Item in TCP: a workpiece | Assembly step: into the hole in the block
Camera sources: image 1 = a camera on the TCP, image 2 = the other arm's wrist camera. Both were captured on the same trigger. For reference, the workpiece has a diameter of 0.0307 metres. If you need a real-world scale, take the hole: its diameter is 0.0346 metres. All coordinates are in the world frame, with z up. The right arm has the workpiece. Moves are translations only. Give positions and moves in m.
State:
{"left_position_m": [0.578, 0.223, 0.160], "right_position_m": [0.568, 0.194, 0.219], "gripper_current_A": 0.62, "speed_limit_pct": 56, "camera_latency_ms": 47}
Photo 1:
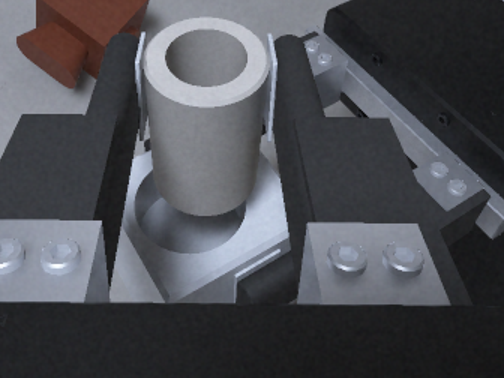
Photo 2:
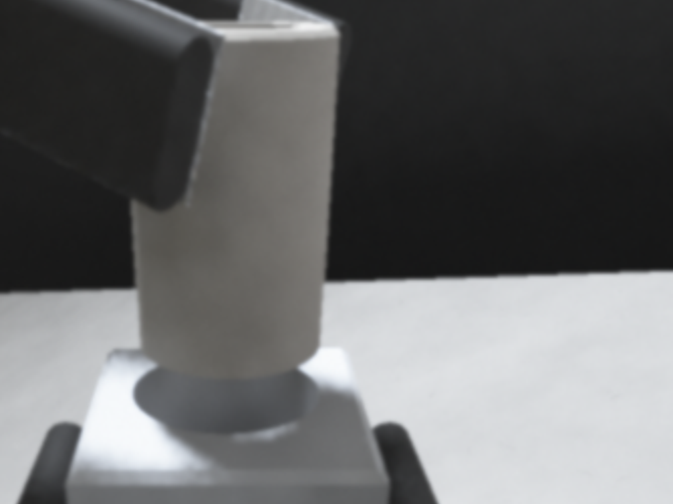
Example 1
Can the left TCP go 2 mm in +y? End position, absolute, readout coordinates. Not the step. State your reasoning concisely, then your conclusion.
Now at [0.578, 0.223, 0.160]
Move by [0.000, 0.002, 0.000]
x: 0.578 + 0.000 = 0.578
y: 0.223 + 0.002 = 0.225
z: 0.160 + 0.000 = 0.160
=> [0.578, 0.225, 0.160]
